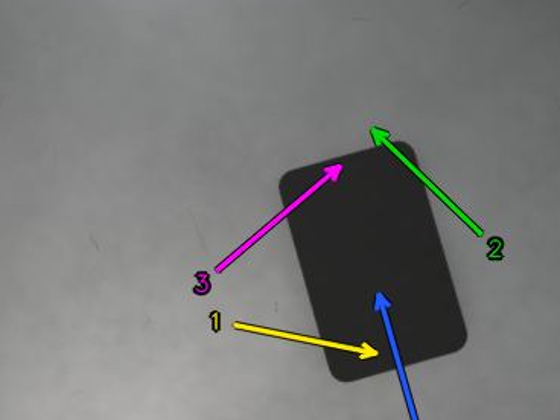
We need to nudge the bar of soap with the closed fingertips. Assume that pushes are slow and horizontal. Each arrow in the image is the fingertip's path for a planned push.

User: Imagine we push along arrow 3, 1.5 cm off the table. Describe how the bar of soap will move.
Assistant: It slides, and turns clockwise by about 35° (seen from above).
